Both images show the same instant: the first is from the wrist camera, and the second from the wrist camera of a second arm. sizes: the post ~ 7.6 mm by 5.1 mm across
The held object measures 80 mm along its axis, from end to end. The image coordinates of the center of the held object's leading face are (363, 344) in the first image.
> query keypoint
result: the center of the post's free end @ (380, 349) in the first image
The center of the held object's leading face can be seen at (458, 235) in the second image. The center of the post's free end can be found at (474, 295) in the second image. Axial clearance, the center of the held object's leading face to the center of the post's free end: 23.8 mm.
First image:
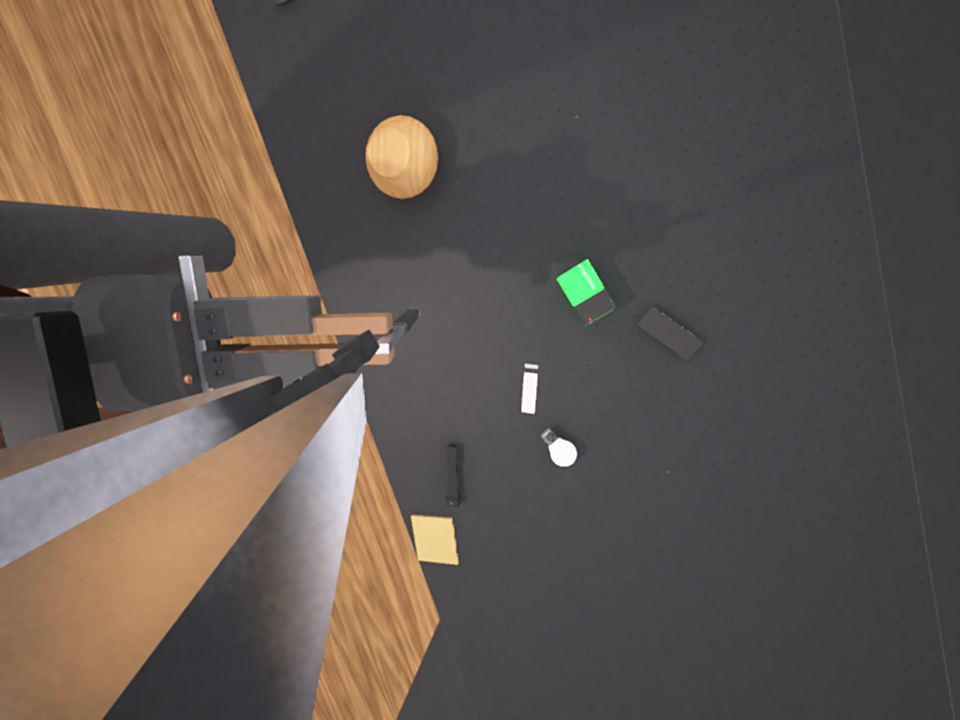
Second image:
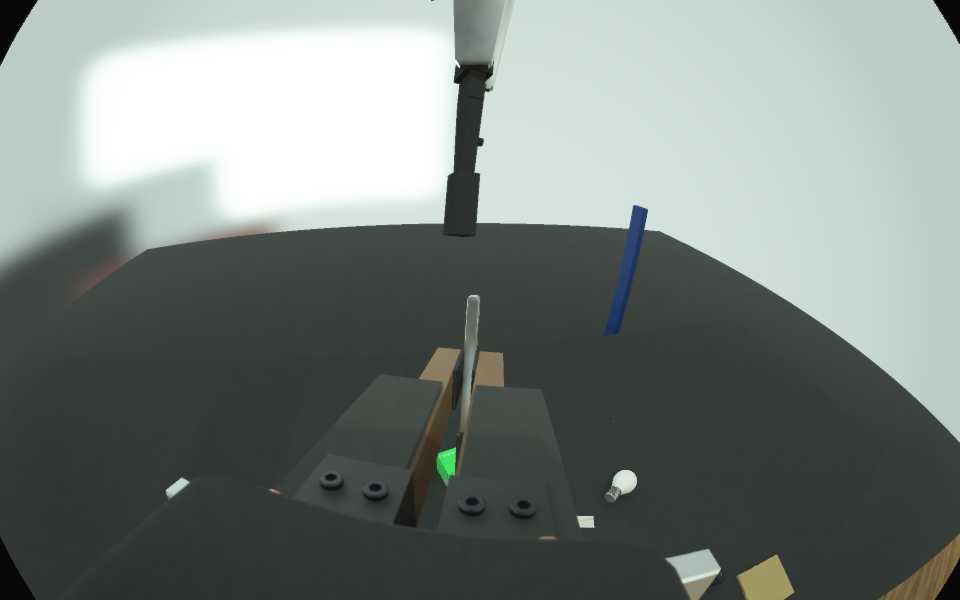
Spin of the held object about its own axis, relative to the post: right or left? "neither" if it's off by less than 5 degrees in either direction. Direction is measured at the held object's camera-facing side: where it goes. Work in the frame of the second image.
Right

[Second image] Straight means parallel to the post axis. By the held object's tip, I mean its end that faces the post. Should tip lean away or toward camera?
away

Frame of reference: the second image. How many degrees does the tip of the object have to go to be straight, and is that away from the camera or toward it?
2°, away from the camera

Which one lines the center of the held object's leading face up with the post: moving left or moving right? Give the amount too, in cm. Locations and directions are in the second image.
Right, 0.76 cm

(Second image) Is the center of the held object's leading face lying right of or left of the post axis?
Left

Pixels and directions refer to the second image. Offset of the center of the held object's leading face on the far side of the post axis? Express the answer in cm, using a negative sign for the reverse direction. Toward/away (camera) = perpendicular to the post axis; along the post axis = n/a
-0.18

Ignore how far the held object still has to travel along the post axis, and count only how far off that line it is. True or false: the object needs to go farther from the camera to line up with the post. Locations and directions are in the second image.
True

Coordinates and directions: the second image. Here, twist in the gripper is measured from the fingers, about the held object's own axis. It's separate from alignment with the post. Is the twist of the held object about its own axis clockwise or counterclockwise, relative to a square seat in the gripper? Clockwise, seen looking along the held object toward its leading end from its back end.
Counterclockwise

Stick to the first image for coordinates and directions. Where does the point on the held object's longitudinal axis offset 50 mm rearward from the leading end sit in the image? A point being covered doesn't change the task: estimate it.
(334, 374)

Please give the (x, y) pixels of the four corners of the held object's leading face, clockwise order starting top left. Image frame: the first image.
(346, 342), (369, 328), (381, 347), (358, 360)

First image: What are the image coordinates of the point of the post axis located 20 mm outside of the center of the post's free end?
(372, 358)

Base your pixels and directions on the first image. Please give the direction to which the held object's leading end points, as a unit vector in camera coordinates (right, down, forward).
[-0.06, -0.23, 0.97]

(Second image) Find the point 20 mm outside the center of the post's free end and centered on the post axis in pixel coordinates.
(477, 246)

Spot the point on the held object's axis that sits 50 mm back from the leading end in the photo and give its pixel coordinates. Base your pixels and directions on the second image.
(468, 118)

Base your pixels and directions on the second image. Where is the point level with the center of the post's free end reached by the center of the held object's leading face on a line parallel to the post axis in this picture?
(455, 295)

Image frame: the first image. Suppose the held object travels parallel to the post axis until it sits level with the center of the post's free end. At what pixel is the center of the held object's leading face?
(374, 335)
